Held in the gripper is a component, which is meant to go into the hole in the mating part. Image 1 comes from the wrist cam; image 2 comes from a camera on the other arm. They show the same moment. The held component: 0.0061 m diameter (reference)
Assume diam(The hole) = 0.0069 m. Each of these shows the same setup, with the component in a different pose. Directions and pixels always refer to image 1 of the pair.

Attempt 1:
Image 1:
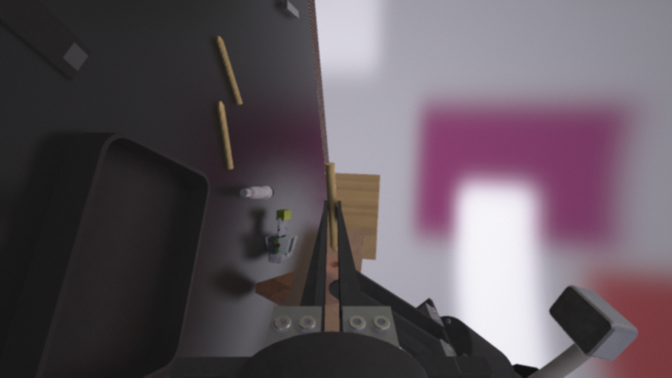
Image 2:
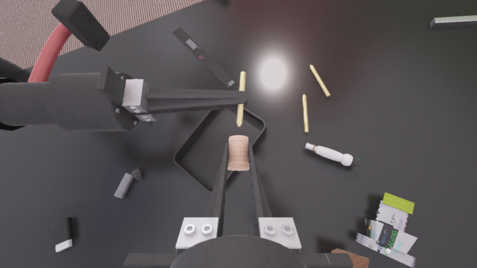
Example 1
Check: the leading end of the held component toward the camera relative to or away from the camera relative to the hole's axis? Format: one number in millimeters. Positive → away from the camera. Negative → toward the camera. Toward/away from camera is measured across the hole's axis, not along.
0

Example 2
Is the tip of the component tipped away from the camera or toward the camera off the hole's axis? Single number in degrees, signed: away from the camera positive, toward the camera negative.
-3
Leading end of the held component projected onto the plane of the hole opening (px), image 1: (334, 264)

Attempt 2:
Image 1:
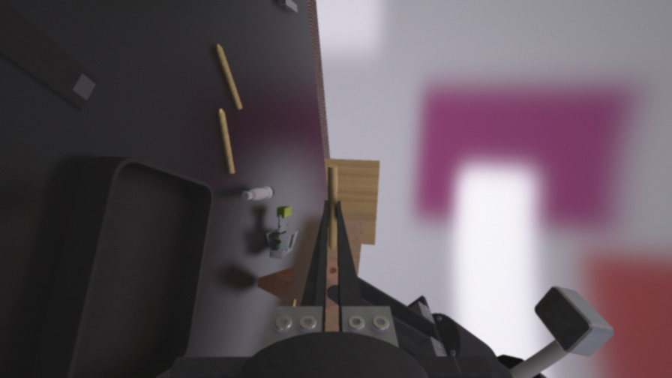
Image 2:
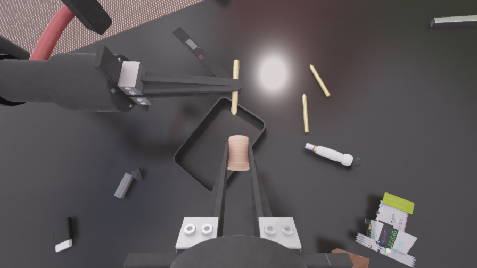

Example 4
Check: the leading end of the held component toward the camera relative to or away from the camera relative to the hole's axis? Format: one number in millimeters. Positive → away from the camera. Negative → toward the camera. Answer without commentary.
-5

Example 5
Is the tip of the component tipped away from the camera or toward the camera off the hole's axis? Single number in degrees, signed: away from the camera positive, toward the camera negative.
-2

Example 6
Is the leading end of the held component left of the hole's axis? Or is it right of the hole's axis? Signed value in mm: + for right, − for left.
0
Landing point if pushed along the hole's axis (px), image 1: (332, 274)

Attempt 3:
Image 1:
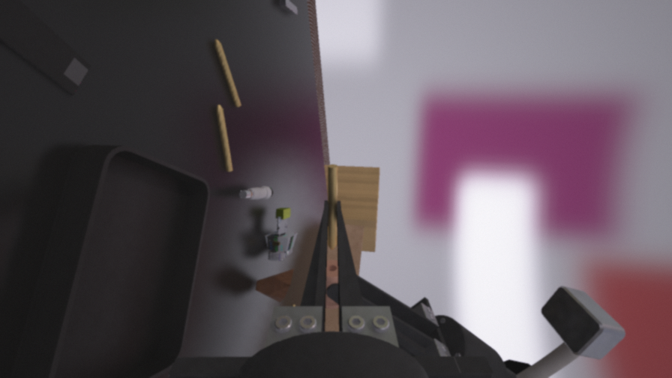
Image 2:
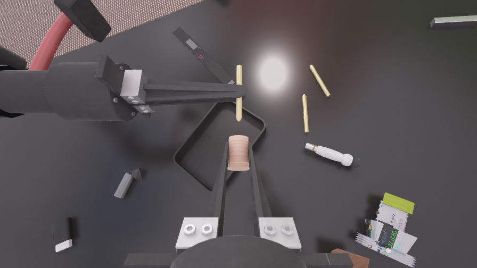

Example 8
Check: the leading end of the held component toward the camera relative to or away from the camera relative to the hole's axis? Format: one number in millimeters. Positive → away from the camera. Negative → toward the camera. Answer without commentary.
0

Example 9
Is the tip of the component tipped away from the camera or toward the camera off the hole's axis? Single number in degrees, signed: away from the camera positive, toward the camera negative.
0

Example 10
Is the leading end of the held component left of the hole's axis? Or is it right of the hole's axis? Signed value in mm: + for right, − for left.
0
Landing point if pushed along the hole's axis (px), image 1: (332, 268)

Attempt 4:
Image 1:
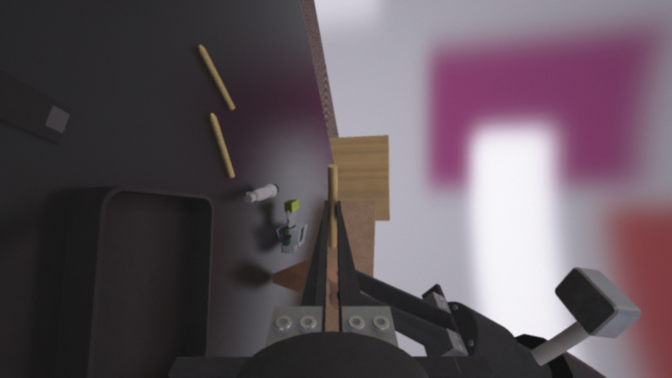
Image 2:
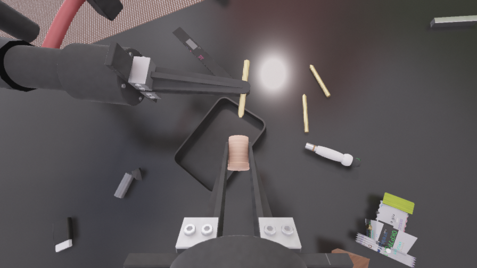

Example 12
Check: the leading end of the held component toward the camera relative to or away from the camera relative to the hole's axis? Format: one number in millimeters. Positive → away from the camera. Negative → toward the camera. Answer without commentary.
2

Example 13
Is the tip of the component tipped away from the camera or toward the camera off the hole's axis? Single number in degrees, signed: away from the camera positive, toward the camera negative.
-6

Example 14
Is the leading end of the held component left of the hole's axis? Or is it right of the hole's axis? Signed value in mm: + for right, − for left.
-4
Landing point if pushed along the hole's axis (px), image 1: (335, 271)
